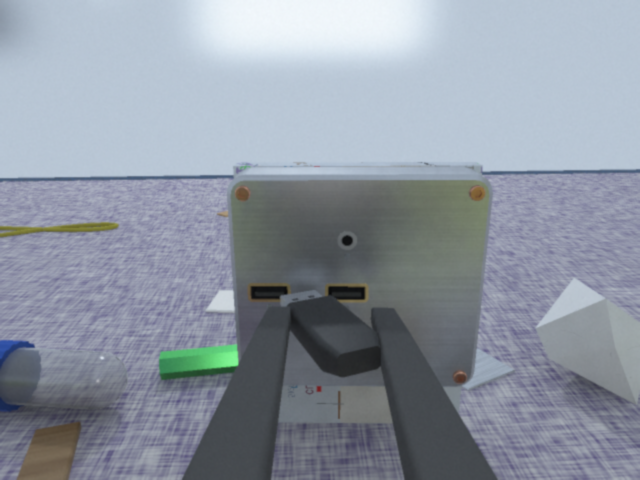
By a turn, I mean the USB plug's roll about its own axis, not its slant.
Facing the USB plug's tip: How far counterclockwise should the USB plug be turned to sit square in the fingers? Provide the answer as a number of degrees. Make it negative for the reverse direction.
+4
